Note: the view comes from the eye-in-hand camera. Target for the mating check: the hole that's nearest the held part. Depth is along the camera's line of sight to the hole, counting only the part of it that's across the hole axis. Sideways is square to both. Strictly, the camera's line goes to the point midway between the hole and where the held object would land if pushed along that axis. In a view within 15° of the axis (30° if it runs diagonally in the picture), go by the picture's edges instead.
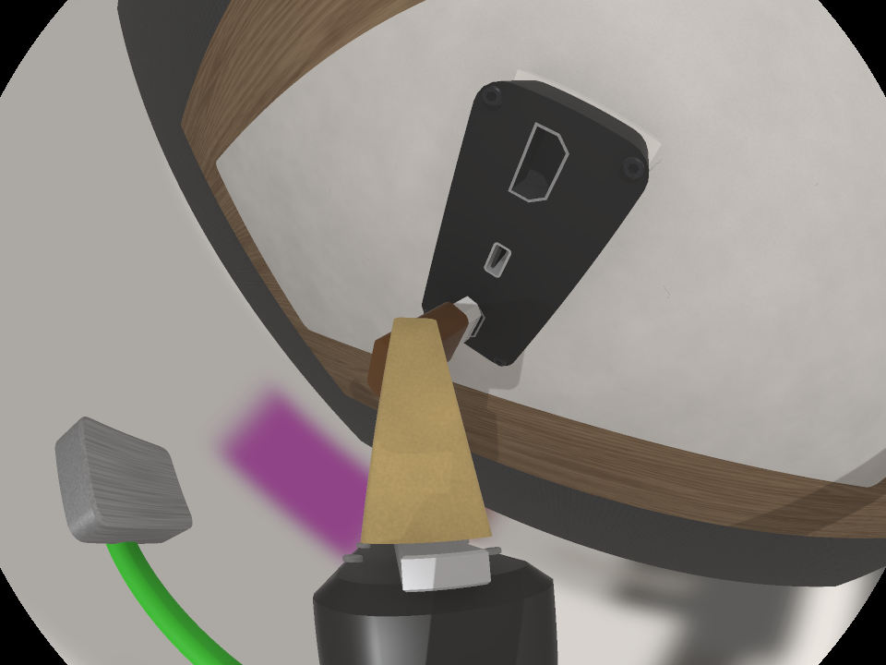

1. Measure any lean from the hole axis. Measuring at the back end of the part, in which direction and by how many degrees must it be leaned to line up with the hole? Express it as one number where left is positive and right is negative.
-13°
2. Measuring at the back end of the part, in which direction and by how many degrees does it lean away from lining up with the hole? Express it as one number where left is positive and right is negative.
+13°
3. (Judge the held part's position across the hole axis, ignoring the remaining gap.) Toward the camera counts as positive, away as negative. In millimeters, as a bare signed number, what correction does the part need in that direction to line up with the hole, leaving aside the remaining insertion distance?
-3.7
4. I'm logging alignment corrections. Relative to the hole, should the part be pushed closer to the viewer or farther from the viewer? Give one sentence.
It should be pushed farther from the viewer.
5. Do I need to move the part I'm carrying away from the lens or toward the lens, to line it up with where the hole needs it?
I need to move it away from the lens.
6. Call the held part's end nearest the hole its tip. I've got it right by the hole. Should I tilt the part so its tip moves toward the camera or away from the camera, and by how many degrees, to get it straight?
Tip toward the camera, 11°
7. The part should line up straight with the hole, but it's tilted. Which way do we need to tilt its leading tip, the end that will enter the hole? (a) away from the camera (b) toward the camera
b
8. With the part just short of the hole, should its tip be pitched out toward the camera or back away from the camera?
Out toward the camera
